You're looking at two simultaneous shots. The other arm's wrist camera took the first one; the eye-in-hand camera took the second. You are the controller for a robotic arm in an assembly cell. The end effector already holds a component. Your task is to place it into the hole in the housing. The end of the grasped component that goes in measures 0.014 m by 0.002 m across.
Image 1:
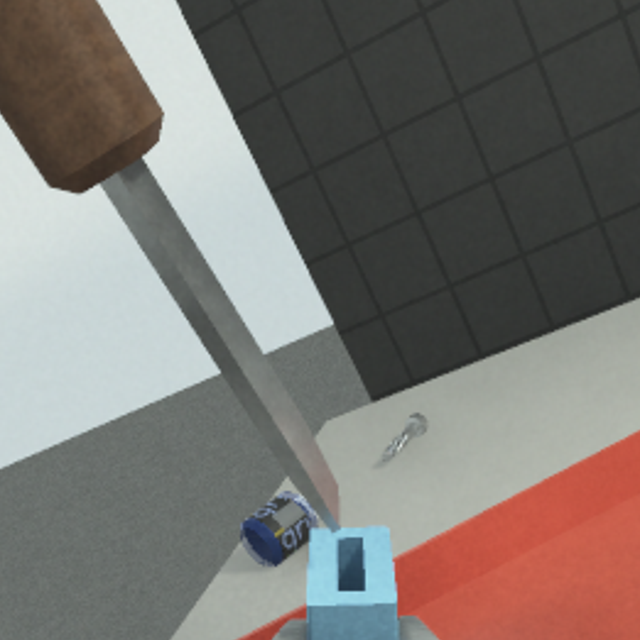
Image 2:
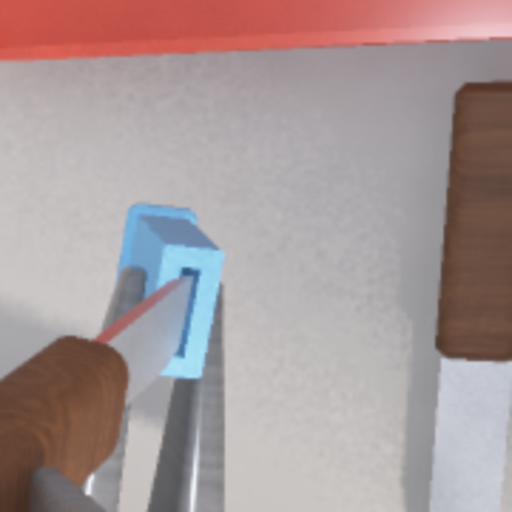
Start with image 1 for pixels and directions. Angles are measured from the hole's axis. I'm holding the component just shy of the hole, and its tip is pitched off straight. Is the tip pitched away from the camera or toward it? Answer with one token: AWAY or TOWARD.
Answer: AWAY

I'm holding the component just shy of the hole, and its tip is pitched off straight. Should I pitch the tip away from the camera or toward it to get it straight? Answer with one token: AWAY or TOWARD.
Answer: TOWARD

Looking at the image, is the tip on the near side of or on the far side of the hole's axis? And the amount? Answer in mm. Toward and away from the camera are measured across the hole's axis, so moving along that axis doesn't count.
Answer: 1.8 mm to the far side

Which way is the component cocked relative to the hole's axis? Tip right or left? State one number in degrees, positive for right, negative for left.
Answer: +27

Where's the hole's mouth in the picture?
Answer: [350, 563]

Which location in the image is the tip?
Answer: [335, 508]

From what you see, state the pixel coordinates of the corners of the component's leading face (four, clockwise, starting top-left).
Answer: [331, 489], [338, 485], [340, 529], [332, 533]

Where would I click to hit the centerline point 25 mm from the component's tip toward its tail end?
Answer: [219, 324]

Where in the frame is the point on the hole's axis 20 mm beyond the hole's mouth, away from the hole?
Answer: [345, 397]

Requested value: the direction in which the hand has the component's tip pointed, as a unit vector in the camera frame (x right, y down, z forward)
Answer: [0.48, 0.76, 0.43]

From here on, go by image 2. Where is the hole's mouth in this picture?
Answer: [183, 313]

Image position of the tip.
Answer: [183, 311]

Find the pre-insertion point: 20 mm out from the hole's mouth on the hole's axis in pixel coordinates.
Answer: [209, 348]

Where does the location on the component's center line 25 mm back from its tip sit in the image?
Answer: [131, 355]

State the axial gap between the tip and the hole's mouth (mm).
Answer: 6.2

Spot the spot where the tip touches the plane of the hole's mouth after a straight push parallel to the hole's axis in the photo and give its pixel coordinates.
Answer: [175, 301]

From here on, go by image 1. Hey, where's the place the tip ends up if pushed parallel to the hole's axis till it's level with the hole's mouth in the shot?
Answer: [337, 557]
